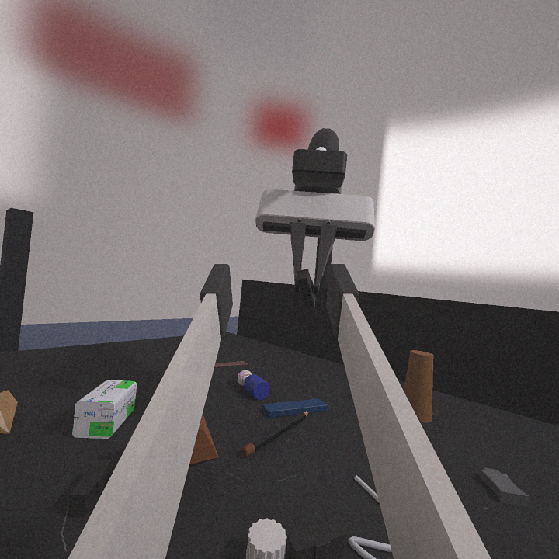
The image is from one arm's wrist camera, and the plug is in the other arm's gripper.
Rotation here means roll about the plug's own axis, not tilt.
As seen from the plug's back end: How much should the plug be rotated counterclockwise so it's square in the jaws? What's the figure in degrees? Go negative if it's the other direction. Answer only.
18

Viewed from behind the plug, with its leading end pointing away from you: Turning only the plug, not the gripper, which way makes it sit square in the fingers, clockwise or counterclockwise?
Counterclockwise
